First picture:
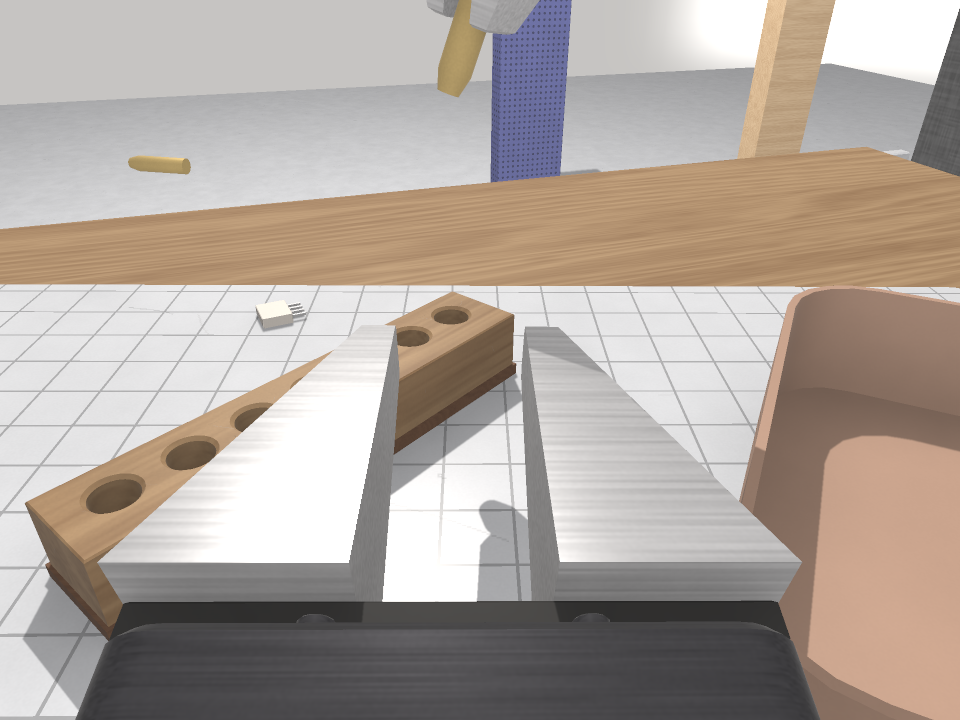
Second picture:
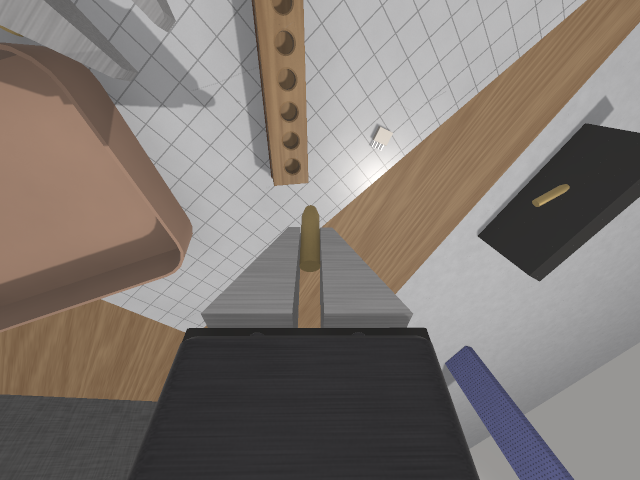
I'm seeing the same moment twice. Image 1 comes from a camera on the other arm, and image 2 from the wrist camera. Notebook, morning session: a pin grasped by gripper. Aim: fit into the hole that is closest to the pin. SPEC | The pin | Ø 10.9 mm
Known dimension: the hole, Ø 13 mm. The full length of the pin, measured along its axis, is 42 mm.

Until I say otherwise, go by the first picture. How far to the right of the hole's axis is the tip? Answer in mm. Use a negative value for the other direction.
0
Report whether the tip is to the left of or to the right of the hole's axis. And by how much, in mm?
0 mm
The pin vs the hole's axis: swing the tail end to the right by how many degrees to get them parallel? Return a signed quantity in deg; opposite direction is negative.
-20
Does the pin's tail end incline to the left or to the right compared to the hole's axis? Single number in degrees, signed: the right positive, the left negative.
20
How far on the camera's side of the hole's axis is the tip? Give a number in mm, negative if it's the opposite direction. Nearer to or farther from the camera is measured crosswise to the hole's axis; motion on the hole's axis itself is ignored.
-2
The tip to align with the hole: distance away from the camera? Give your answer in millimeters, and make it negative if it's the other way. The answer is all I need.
-2
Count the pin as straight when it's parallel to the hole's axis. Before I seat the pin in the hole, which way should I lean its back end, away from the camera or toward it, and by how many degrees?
Toward the camera, by 5 degrees.
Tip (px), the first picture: (447, 93)
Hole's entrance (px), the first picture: (451, 314)
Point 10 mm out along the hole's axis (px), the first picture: (450, 290)
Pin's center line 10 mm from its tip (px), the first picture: (458, 61)
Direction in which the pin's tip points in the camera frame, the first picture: [-0.34, 0.85, 0.39]
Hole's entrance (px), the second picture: (292, 166)
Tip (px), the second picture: (310, 209)
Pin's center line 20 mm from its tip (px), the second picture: (310, 234)
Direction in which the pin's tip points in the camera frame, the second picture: [-0.01, -0.78, 0.63]
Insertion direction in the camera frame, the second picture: [-0.21, -0.55, 0.81]
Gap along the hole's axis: 78 mm
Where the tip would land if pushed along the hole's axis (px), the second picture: (294, 168)
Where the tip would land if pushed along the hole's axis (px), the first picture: (451, 312)
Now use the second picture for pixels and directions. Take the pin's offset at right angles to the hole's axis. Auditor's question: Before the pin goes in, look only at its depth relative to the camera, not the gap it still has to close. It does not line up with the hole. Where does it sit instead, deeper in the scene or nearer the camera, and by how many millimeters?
Deeper in the scene, 2 mm
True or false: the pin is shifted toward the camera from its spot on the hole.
False
